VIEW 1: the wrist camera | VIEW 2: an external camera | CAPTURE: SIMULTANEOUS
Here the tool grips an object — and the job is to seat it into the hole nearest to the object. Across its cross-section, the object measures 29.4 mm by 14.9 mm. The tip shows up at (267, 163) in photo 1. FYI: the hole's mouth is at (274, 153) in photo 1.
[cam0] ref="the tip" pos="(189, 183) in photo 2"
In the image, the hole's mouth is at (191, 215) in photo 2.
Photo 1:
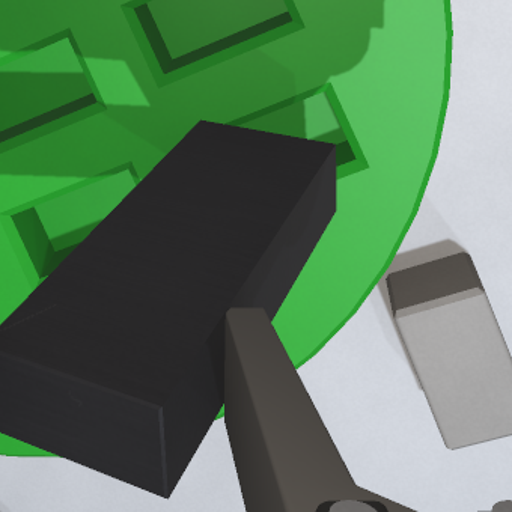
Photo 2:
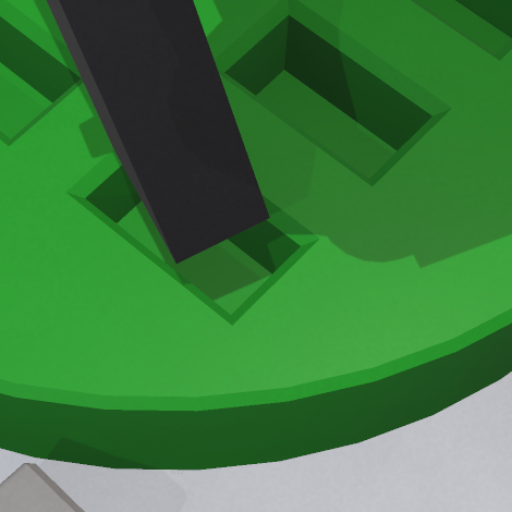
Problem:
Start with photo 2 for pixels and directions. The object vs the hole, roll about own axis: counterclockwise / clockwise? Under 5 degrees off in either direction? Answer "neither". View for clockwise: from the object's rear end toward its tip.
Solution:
clockwise
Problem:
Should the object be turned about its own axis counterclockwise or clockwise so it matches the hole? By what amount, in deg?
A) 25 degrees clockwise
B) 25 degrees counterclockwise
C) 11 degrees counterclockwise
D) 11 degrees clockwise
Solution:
B
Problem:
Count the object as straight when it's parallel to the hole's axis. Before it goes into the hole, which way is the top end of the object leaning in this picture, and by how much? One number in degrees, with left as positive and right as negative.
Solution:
16°
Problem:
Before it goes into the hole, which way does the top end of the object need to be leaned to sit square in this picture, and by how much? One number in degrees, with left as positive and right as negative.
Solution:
-16°
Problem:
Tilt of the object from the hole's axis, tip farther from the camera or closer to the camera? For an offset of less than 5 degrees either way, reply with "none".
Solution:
closer
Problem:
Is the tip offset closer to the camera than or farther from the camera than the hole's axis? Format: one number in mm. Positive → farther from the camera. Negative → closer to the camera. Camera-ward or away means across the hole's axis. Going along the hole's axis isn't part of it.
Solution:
1.3
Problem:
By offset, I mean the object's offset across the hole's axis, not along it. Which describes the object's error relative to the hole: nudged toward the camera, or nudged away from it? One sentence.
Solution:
It's nudged away from the camera.
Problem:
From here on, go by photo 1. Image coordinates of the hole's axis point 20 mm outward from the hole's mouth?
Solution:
(272, 187)
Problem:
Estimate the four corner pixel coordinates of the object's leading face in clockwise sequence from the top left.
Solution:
(201, 119), (336, 143), (337, 209), (204, 181)
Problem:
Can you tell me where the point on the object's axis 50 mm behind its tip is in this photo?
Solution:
(161, 301)
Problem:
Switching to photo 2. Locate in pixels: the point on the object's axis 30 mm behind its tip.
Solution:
(124, 24)
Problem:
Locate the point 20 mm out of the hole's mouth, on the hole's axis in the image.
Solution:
(190, 139)
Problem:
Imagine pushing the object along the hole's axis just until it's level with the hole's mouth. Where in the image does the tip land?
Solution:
(189, 208)
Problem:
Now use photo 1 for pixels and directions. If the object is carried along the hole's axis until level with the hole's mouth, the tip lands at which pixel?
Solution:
(268, 152)
